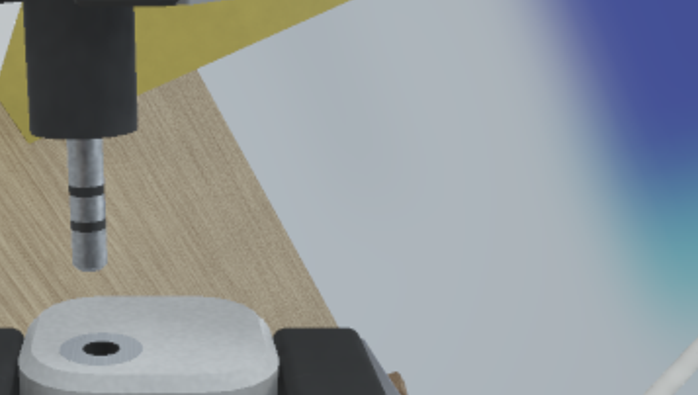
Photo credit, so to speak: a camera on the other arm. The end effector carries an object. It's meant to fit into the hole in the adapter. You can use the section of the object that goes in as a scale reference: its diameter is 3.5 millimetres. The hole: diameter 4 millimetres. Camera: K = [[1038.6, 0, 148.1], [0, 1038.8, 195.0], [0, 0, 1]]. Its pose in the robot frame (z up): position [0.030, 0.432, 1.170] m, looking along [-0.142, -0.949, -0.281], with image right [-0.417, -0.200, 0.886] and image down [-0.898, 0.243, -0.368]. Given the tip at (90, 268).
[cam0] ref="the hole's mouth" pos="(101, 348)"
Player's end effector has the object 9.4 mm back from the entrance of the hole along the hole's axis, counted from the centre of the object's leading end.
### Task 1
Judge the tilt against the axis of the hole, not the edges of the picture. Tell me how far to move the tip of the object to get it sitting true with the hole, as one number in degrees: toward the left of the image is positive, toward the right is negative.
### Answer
1.6°

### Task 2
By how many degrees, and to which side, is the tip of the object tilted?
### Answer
1.6° to the right

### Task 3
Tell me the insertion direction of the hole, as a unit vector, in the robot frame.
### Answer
[-0.90, 0.00, -0.43]

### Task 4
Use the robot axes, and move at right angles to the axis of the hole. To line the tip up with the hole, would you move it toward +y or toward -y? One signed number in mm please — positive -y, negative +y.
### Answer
+1.9

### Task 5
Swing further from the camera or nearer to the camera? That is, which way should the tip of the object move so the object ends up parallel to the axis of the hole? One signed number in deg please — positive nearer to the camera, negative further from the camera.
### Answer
-1.1

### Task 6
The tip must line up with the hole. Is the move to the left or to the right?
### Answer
right

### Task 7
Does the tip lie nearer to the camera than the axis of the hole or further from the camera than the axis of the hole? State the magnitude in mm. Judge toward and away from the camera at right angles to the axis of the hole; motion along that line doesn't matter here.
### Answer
1.7 mm nearer

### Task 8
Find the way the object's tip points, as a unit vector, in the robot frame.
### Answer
[-0.92, 0.01, -0.40]
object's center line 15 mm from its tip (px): (83, 119)
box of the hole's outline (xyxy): [82, 341, 120, 356]
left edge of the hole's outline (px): (82, 349)
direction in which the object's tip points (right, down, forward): [0.03, 0.97, 0.23]
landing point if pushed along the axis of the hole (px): (91, 355)
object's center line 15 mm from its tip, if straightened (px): (88, 120)
